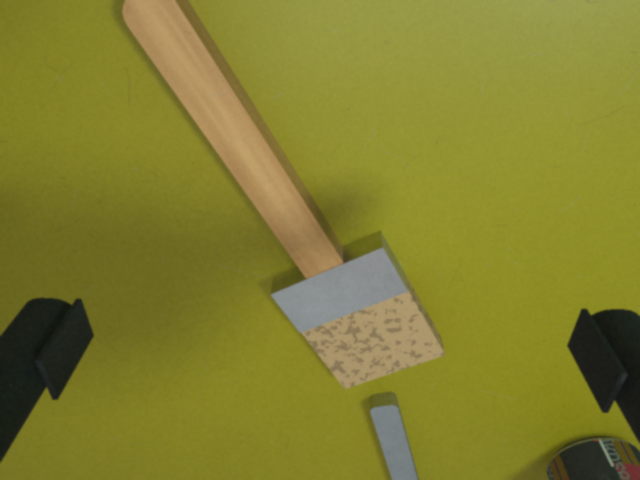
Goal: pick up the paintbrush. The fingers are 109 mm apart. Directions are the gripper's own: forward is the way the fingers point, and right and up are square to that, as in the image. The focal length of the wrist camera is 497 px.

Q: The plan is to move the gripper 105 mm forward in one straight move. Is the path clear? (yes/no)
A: no

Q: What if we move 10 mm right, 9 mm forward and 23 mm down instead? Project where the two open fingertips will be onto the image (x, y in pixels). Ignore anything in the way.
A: [162, 359] and [573, 368]

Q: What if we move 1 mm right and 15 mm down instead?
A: [107, 361] and [559, 371]

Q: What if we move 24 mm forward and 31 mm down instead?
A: [147, 340] and [511, 348]
